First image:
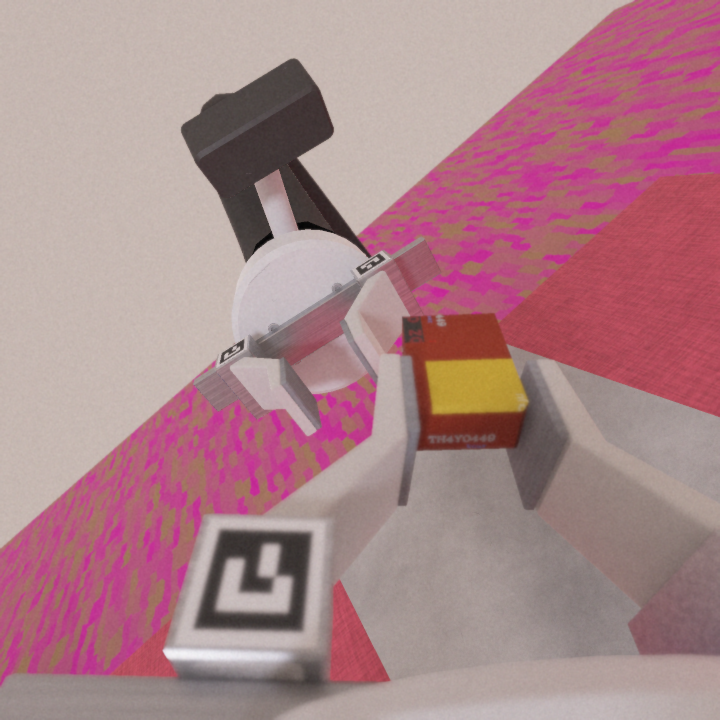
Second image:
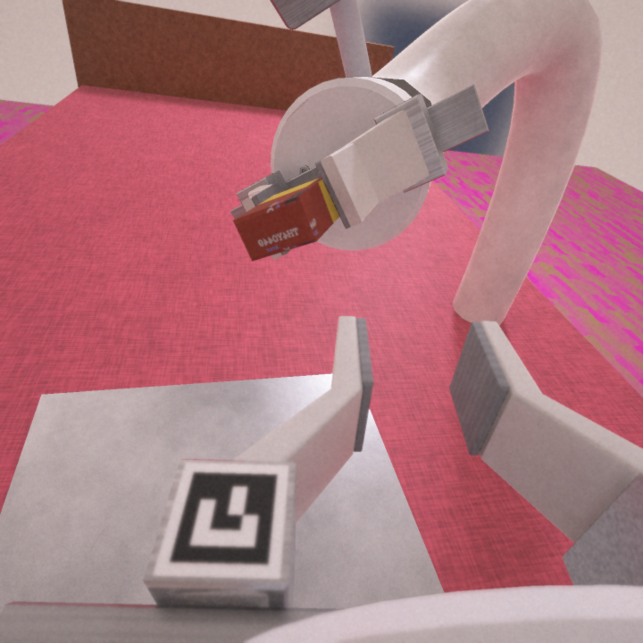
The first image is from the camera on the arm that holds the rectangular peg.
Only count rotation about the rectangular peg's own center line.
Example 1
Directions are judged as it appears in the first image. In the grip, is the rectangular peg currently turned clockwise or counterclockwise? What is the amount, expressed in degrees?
5° counterclockwise

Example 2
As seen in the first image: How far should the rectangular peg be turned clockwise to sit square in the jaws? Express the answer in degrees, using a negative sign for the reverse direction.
5
